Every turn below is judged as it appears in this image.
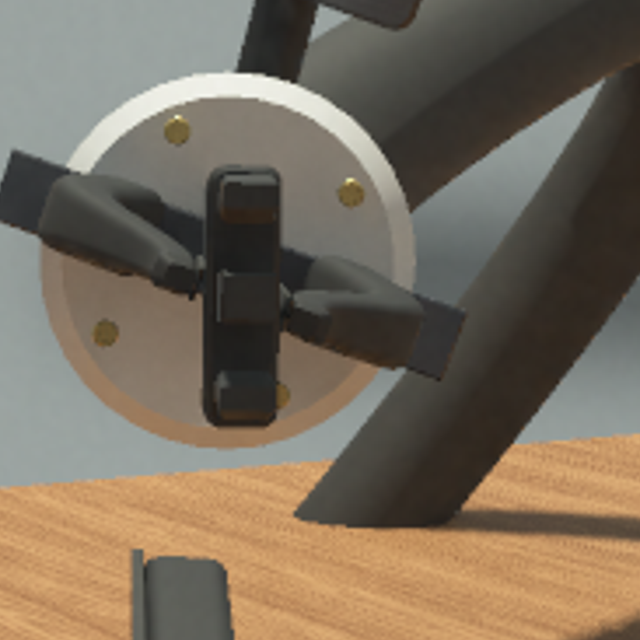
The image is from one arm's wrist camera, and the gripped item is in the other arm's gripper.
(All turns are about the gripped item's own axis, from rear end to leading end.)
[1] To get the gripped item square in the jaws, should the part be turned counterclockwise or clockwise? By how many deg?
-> 18.9° clockwise
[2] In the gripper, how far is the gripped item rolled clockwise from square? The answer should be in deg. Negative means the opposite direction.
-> -18.9
